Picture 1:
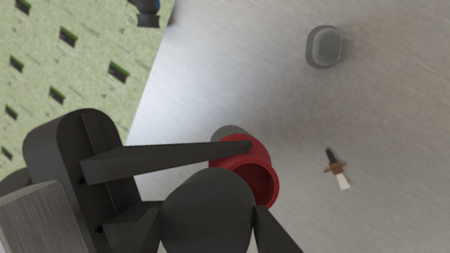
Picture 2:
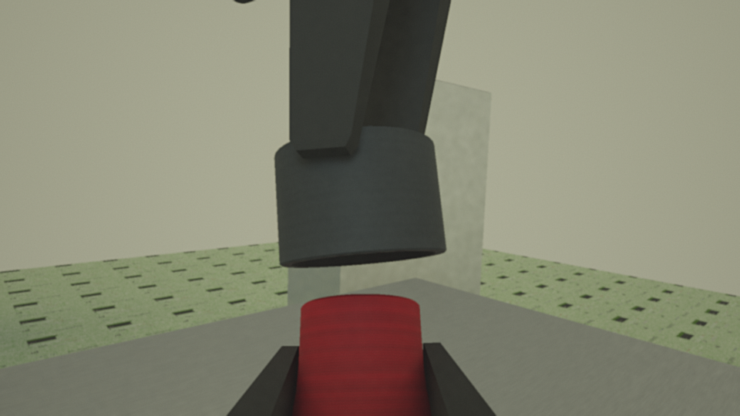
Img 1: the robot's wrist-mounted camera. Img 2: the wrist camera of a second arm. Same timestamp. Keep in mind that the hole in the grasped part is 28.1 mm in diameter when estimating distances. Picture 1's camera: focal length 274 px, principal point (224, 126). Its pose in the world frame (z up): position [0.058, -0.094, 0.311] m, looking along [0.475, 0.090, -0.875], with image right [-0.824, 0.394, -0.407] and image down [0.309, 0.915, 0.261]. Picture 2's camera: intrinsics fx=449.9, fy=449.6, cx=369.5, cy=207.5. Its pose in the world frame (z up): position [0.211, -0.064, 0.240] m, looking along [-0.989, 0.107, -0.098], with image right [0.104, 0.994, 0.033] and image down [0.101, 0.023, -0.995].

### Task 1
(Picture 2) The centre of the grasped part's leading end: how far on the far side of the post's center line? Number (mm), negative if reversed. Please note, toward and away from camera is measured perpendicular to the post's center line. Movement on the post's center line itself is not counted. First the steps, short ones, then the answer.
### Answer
Picture 2: leading end at (363, 259), post at (360, 306)
Picture 1: leading end at (216, 205), post at (250, 187)
Let g be the gap along the axis, d the offset away from picture 2's camera, and s the offset to the right in picture 2
s ≈ 0.8 mm
In picture 2 it looks 8.9 mm out along the axis: 0.98 g - 0.19 d = 8.9
In picture 1 it looks -15.6 mm across the axis (right is positive): 0.99 d - 0.12 s = -15.6
Solving: g = 6.0 mm, d = -15.7 mm
Answer: -15.7
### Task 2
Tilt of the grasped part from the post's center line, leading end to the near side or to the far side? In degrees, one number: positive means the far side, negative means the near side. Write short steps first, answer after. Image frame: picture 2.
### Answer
Leading end at (363, 259)
20 mm back along its center line: (355, 161)
If it were straight, that would be at (362, 169)
The difference has a component of 10.4 px to the near side
At about 2.33 px/mm, that's 10.4 / 2.33 = 4.5 mm
Its back end leans asin(4.5 / 20) = 13° that way, so its leading end points to the far side
Answer: 13
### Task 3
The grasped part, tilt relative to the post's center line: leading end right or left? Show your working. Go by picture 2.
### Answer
Leading end at (363, 259)
20 mm back along its center line: (355, 161)
If it were straight, that would be at (362, 169)
The difference has a component of 6.5 px left
At about 4.79 px/mm, that's 6.5 / 4.79 = 1.4 mm
Its back end leans asin(1.4 / 20) = 4° that way, so its leading end points right
Answer: Right
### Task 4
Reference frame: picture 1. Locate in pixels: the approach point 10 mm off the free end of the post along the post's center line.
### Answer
(253, 195)
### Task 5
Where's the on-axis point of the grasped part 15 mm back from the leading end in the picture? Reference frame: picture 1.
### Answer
(207, 220)
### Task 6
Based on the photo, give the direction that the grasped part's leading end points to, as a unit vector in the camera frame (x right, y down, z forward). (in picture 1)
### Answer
[0.19, -0.08, 0.98]
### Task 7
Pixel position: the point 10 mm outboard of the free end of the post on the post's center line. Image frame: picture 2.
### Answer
(359, 263)
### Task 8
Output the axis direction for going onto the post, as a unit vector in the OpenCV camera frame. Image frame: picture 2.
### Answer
[0.02, 0.92, -0.40]
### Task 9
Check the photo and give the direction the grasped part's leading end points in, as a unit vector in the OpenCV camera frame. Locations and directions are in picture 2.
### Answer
[0.09, 0.98, -0.18]
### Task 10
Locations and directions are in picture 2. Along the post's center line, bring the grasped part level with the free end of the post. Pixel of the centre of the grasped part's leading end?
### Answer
(364, 290)
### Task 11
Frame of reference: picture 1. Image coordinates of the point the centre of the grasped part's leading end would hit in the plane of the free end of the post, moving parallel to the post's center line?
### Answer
(216, 200)
